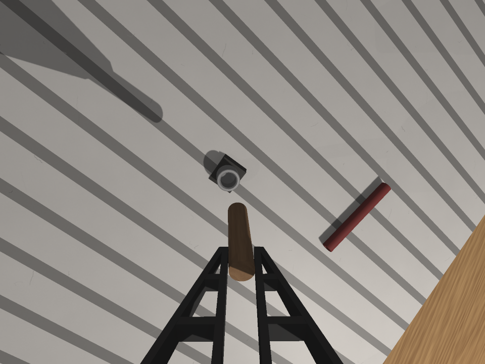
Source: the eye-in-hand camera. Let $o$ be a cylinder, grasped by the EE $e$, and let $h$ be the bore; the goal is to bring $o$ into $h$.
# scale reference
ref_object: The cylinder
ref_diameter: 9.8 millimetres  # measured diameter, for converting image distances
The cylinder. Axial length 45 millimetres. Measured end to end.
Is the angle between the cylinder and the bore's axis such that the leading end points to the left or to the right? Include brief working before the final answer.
Leading end at (237, 210)
30 mm back along its center line: (240, 246)
If it were straight, that would be at (244, 241)
The difference has a component of 5.8 px to the left
At about 2.43 px/mm, that's 5.8 / 2.43 = 2.4 mm
Its tail end leans asin(2.4 / 30) = 5° that way, so its leading end points to the right
=> Right
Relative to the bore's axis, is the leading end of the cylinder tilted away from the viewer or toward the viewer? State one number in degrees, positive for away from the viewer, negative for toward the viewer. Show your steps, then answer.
If it were straight, the cylinder would be seen about 25° from end-on
It's seen about 29° from end-on
Its tail end leans 29 - 25 = 4° away from the viewer, so its leading end points toward the viewer
=> -4
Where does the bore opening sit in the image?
(228, 180)
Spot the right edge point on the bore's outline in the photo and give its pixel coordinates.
(236, 178)
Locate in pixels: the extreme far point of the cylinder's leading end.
(239, 219)
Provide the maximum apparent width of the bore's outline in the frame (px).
16
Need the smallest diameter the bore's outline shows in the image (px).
15
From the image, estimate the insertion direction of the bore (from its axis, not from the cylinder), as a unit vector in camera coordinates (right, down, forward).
[-0.12, -0.31, 0.94]
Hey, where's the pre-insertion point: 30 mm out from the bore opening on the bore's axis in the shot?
(232, 196)
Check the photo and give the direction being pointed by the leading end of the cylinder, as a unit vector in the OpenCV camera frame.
[-0.05, -0.39, 0.92]
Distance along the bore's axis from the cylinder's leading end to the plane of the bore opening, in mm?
50.3 mm
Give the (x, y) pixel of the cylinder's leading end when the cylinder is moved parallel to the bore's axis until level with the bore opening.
(229, 180)
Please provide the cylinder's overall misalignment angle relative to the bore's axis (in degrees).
6
